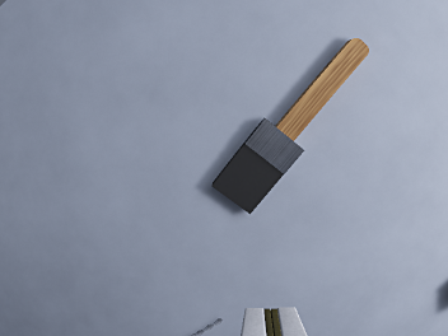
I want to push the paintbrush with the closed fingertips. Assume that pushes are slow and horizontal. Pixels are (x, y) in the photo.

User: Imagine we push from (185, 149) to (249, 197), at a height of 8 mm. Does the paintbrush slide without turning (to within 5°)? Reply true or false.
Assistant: false
